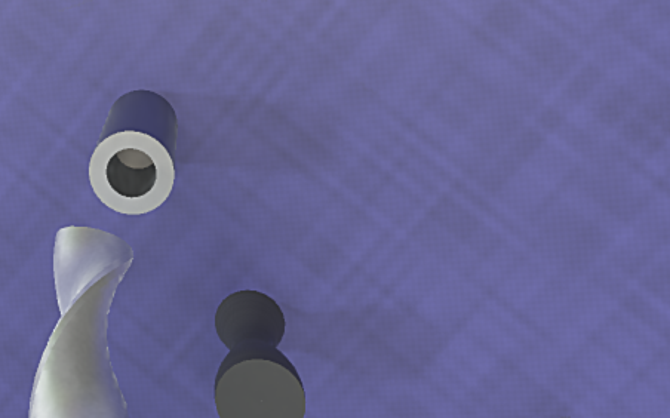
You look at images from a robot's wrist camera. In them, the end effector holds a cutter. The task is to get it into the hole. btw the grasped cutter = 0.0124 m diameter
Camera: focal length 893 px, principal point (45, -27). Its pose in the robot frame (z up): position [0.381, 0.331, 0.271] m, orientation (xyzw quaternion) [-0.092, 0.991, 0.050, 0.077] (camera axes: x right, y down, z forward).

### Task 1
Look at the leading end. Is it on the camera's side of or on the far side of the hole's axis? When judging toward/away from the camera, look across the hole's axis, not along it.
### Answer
Camera's side
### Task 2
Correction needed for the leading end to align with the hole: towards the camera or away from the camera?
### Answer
Away
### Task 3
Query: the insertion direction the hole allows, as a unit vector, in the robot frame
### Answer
[0.00, 0.00, -1.00]
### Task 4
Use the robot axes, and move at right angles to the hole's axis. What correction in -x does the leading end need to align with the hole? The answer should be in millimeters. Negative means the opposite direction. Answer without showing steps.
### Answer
2.7
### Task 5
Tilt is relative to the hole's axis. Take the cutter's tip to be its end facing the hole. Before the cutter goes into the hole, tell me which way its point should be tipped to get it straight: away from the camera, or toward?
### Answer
Away
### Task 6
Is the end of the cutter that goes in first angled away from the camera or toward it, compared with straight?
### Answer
toward
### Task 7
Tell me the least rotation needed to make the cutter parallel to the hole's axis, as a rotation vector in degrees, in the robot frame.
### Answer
[15, 6, 0]
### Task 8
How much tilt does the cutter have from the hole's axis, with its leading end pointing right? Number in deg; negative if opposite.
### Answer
-6.3
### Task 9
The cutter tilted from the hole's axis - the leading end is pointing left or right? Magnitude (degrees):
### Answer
Left, 6.3°
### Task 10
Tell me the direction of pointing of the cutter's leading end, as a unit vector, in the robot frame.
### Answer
[0.10, -0.26, -0.96]
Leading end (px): (94, 243)
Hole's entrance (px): (131, 173)
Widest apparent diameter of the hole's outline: 51 px
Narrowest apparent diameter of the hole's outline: 48 px
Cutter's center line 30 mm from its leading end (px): (80, 395)
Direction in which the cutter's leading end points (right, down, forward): [0.11, -0.35, 0.93]
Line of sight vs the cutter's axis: 37.7°
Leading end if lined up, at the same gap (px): (93, 340)
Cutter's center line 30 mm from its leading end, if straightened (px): (68, 336)
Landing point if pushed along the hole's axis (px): (132, 111)
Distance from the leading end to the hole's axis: 15.8 mm
